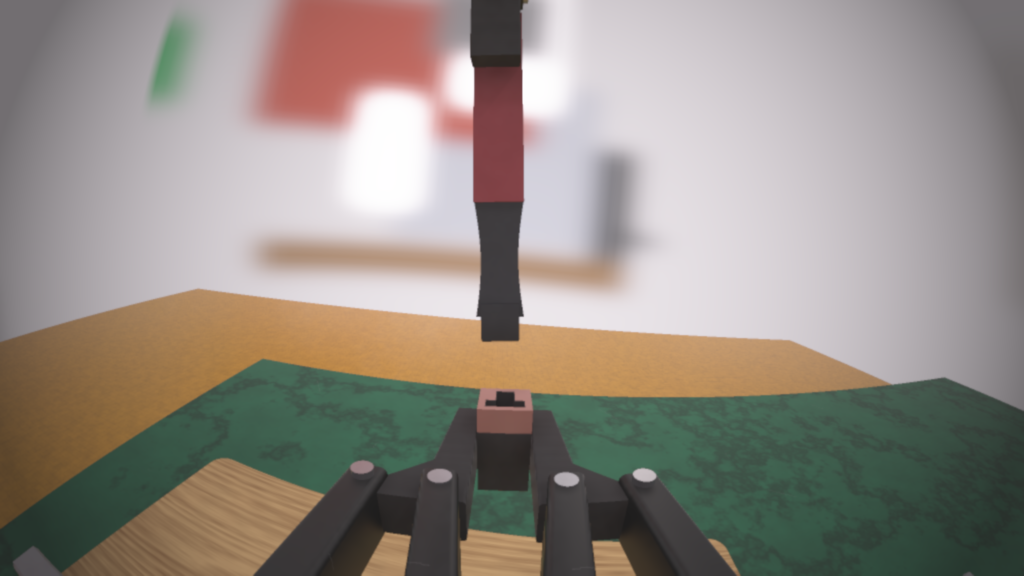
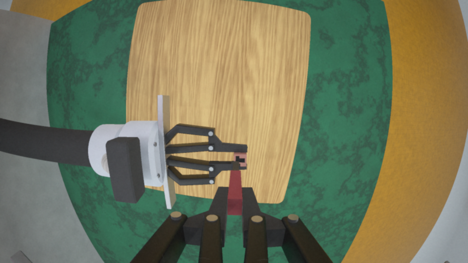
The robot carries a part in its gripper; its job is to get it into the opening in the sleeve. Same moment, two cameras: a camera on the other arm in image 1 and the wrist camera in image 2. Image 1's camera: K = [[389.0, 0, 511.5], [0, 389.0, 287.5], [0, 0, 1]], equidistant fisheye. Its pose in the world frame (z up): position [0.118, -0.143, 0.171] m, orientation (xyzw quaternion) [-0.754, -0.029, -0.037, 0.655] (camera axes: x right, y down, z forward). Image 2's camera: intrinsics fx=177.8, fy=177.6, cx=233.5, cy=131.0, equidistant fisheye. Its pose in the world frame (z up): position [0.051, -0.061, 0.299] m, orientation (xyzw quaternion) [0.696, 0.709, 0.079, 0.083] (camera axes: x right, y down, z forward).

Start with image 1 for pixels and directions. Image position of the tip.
(500, 336)
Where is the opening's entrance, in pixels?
(505, 398)
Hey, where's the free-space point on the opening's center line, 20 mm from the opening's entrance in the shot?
(507, 320)
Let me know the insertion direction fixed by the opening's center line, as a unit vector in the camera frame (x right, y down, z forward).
[-0.03, 0.99, 0.13]
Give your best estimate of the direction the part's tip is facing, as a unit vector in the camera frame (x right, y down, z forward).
[0.01, 0.99, 0.15]
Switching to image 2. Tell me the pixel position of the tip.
(235, 164)
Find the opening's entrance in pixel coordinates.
(240, 160)
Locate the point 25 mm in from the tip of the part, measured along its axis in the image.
(235, 174)
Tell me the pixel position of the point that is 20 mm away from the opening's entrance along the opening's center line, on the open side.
(240, 167)
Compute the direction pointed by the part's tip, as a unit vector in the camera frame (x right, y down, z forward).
[0.02, -0.13, 0.99]
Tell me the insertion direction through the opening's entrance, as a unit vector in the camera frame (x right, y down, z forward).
[0.00, -0.17, 0.99]
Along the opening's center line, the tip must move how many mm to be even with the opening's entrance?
17 mm
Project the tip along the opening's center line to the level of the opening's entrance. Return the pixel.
(235, 159)
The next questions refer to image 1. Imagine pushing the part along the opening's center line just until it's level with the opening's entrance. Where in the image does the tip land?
(499, 406)
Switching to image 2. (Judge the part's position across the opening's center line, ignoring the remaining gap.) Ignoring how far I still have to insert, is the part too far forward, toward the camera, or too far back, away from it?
It's too far forward.
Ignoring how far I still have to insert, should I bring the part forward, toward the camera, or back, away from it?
I should bring it back.
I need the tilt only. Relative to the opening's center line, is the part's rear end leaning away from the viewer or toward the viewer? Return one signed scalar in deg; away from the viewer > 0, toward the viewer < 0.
-2
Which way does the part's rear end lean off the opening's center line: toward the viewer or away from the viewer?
toward
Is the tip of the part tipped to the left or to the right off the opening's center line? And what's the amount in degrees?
1° right
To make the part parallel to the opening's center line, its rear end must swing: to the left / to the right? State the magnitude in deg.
1° right
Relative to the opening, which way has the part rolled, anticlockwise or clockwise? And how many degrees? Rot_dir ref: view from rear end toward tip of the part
0°
